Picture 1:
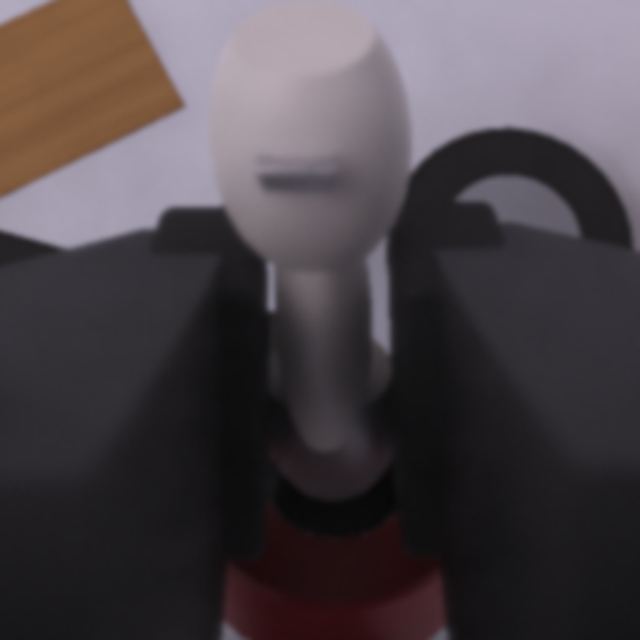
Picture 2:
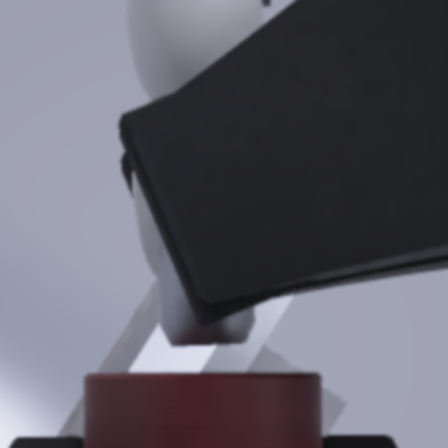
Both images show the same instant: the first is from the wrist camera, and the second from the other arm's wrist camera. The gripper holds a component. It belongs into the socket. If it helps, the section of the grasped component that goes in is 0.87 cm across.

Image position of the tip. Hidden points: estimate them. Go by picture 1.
(334,463)
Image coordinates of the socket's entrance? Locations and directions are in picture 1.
(337,479)
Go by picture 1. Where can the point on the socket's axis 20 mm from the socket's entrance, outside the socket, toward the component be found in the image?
(336,284)
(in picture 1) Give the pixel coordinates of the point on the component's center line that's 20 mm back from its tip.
(319,253)
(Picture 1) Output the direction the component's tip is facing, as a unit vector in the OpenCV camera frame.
[0.05, 0.82, 0.57]
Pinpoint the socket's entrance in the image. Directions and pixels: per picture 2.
(202,372)
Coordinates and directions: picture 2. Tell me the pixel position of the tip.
(208,344)
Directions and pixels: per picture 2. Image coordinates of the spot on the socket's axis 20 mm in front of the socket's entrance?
(202,152)
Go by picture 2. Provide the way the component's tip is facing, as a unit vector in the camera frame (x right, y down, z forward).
[0.04, 1.00, 0.04]
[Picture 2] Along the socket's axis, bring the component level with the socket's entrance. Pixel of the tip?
(208,372)
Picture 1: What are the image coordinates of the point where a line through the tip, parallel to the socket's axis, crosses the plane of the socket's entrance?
(335,485)
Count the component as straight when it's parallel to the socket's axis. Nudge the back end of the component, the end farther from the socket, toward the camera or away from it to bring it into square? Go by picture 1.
Toward the camera
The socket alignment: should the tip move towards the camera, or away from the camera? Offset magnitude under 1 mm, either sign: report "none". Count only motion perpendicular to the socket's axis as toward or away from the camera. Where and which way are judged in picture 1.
none
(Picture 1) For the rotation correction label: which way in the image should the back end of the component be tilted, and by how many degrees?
Right, 3°
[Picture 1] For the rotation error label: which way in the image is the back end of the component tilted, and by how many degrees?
Left, 3°
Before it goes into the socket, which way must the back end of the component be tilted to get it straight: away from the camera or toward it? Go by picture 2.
The back end must be tilted 3° away from the camera.
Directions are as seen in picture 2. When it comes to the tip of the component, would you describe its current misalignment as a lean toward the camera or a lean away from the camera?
Away
